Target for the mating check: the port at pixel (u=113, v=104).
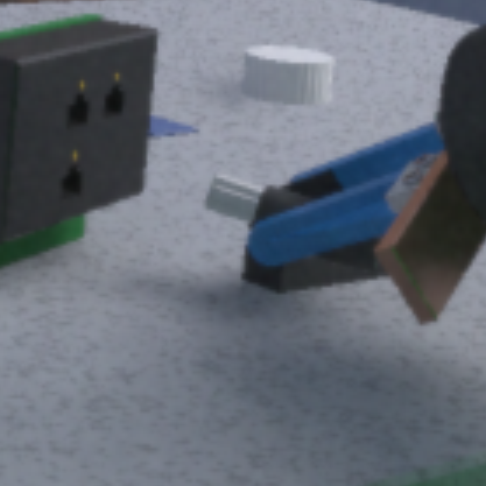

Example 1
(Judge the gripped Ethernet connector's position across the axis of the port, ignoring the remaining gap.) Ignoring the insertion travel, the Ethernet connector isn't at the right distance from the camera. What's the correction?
Bring it closer to the camera.

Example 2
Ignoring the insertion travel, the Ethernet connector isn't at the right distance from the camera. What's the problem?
It's too far from the camera.

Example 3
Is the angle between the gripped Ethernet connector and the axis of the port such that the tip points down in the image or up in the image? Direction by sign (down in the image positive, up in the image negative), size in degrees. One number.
-7.0

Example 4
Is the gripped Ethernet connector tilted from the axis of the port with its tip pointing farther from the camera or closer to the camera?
Closer

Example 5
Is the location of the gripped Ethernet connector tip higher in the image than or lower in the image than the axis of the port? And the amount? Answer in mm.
Lower, 19 mm

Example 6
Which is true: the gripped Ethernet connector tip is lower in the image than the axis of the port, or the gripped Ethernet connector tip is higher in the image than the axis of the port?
Lower

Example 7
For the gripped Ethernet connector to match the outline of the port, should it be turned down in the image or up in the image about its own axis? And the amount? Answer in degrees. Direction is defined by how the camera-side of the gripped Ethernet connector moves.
Can't tell exactly from this view: probably between 21.0 degrees up and 20.0 degrees down. I'd look again from closer, or from another side.
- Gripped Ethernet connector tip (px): (211, 192)
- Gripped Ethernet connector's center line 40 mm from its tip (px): (342, 237)
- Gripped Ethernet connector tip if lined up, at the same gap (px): (203, 121)
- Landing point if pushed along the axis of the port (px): (122, 174)
